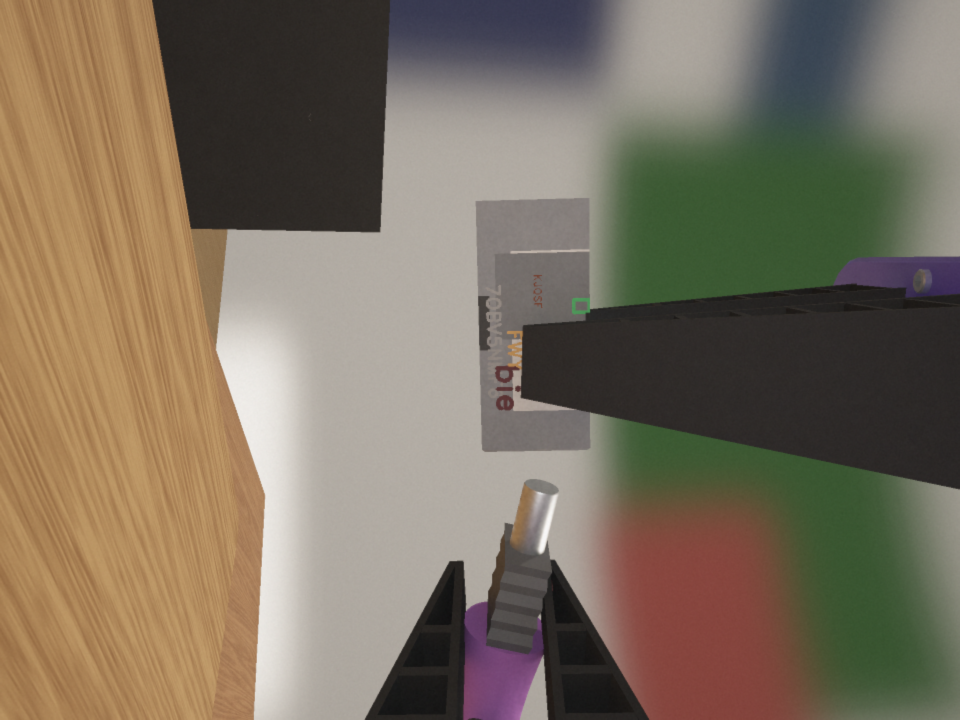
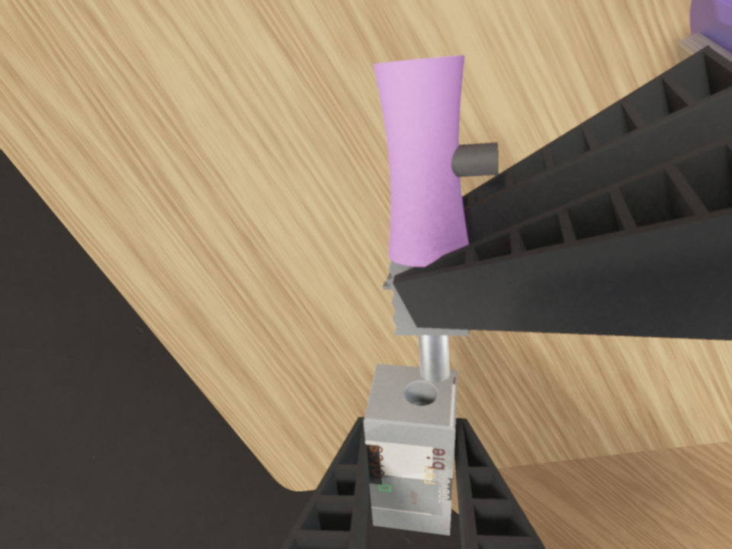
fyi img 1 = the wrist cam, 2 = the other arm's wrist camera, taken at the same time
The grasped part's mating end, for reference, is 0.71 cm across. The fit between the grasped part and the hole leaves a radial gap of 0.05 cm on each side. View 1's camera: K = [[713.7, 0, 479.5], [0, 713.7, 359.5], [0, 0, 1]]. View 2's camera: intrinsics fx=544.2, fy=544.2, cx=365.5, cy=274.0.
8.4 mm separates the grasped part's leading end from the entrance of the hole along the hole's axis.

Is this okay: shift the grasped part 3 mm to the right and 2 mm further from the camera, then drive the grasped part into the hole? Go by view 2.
No. That move goes the wrong way. Swing the grasped part's back end 3 deg to the right and 14 deg nearer to the camera, pivoting on its leading end. Shift the grasped part 3 mm to the left and 2 mm further from the camera. Then guide it straight in.
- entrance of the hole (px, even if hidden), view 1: (531, 439)
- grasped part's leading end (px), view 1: (541, 486)
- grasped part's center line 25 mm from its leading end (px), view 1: (513, 600)
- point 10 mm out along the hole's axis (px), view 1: (532, 488)
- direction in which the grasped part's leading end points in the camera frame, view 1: [0.21, -0.95, -0.21]
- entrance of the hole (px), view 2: (420, 392)
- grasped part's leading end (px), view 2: (435, 374)
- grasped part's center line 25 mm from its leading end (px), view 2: (430, 278)
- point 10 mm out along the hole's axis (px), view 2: (420, 364)
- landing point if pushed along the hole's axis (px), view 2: (434, 398)
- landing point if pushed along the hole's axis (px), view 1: (541, 444)
